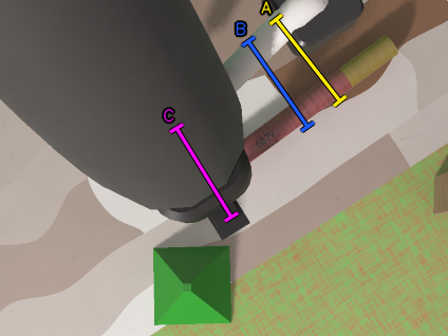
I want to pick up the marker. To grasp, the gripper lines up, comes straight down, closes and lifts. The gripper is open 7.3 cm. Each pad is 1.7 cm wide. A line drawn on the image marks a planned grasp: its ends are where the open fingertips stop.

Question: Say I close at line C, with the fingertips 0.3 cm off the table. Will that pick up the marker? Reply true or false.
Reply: false
